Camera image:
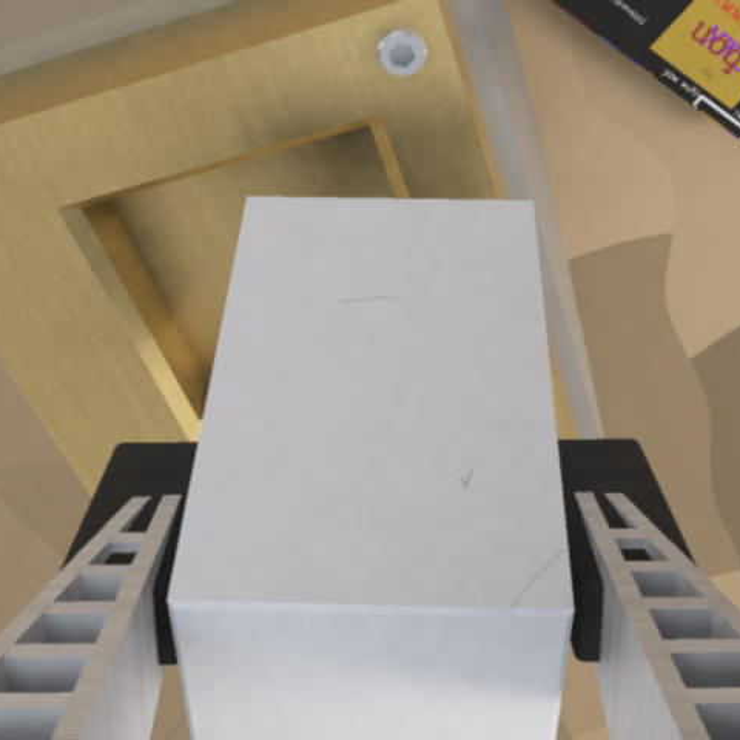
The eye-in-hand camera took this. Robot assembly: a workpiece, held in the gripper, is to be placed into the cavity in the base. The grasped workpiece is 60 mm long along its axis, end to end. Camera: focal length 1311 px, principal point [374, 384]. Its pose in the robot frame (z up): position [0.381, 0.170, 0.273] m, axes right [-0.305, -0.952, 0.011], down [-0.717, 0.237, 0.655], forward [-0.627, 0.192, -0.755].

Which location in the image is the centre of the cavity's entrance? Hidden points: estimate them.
[275, 294]

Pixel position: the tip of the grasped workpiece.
[389, 308]

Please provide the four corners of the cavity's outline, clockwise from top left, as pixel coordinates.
[78, 216], [369, 133], [454, 365], [197, 429]

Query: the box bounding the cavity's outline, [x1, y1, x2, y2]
[78, 133, 454, 429]

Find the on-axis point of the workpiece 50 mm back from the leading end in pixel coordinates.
[375, 638]

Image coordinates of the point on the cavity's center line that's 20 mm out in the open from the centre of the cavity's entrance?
[268, 394]

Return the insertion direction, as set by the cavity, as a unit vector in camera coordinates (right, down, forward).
[-0.01, -0.66, 0.76]

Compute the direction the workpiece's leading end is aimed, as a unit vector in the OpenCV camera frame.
[0.04, -0.66, 0.75]

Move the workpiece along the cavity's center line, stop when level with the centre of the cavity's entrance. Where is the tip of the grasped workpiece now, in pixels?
[387, 252]

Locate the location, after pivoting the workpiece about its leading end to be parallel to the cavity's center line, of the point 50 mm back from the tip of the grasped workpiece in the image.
[400, 636]

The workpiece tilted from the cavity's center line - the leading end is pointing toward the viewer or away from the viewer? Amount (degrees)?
0 degrees

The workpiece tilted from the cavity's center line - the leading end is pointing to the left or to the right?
Right

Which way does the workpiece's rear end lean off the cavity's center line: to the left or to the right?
Left

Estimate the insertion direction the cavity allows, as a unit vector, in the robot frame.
[0.00, 0.00, -1.00]

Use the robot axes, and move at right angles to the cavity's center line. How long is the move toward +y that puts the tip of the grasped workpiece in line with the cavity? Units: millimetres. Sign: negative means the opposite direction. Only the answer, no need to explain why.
16.1

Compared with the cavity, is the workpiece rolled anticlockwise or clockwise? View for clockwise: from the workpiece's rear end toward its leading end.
Clockwise

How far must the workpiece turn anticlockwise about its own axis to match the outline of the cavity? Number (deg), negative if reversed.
17

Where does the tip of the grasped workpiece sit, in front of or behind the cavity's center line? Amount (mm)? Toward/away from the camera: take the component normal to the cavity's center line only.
In front, 7.3 mm

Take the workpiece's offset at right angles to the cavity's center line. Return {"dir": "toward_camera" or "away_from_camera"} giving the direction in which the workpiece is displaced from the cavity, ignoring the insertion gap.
{"dir": "toward_camera"}

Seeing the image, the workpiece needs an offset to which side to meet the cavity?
The left

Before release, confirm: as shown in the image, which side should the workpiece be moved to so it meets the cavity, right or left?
Left

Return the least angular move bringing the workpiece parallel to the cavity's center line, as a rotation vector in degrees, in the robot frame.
[3, -1, 0]

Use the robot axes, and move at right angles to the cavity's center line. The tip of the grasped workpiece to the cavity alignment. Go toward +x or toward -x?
-x
